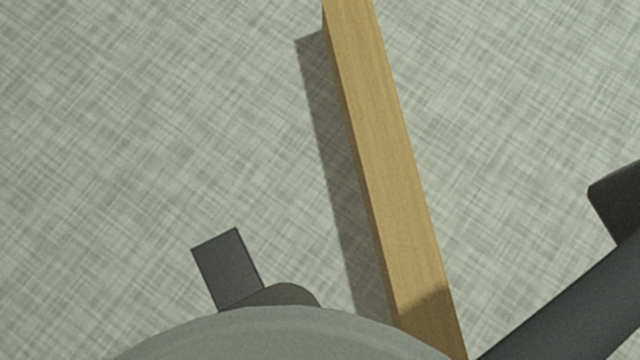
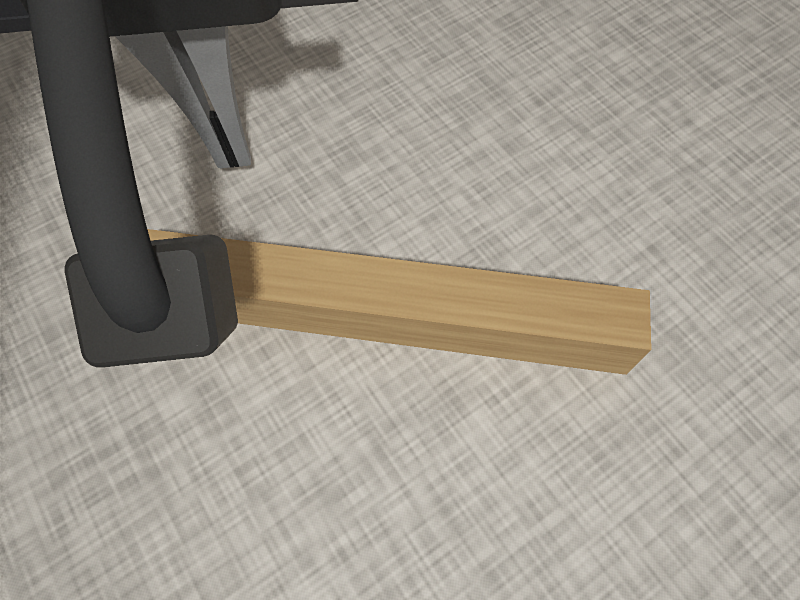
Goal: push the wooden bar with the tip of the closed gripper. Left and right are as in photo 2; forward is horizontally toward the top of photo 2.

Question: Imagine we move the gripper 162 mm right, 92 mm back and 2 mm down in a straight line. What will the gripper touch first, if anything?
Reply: The wooden bar
